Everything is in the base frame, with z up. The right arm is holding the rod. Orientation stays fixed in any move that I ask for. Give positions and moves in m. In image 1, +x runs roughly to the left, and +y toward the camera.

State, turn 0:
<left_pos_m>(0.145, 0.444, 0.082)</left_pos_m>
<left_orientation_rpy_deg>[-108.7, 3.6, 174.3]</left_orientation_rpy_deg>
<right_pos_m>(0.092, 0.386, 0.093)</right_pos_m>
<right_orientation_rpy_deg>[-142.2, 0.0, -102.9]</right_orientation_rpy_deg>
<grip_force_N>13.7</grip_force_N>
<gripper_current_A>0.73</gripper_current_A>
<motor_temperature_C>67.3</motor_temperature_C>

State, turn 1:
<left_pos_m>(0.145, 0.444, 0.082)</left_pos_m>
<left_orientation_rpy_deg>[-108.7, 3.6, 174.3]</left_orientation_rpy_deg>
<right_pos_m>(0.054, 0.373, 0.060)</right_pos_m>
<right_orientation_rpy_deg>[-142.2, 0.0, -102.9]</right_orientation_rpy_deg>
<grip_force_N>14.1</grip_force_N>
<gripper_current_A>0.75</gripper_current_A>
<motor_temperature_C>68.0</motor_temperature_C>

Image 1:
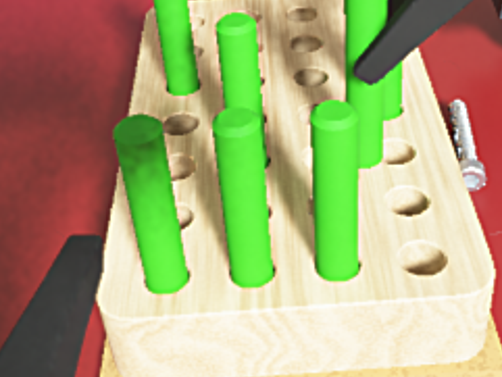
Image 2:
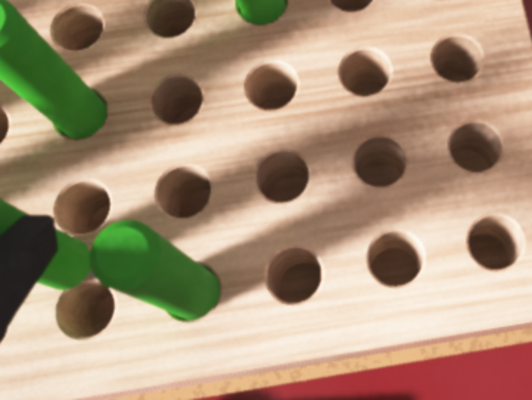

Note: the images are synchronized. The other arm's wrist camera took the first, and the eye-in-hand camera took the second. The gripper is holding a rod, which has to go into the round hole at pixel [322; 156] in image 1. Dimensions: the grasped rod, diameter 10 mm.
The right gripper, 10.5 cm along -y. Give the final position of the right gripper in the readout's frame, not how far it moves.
(0.054, 0.268, 0.060)

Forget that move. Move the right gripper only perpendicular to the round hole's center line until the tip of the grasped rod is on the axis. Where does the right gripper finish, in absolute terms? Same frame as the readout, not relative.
(0.065, 0.369, 0.060)

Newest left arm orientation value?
[-108.7, 3.6, 174.3]
